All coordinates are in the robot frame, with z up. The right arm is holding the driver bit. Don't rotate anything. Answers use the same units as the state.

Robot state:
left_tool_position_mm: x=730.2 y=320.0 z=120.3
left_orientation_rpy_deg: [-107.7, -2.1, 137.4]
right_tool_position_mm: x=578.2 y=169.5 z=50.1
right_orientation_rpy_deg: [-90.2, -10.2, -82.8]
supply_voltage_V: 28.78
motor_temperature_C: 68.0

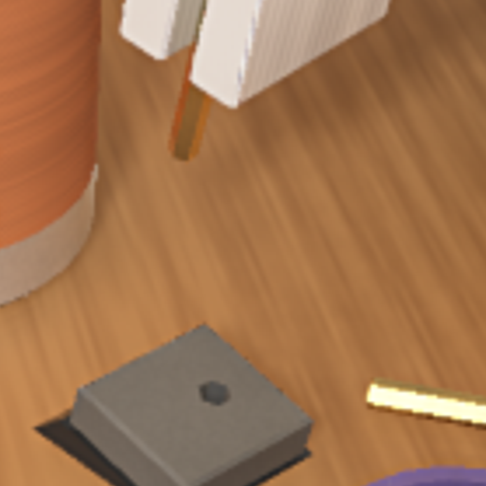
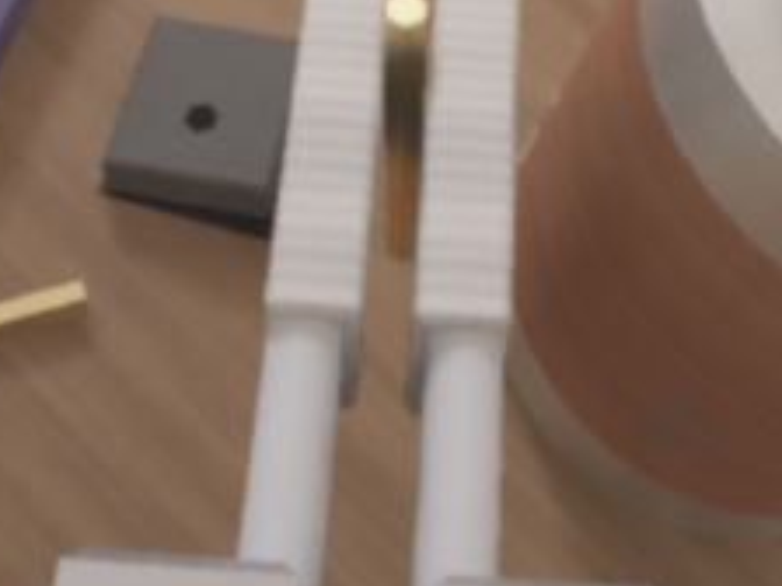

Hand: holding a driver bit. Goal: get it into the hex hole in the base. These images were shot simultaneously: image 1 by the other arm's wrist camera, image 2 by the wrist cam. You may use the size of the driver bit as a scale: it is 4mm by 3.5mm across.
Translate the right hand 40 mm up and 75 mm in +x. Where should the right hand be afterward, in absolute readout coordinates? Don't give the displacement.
x=653.2 y=169.5 z=90.1
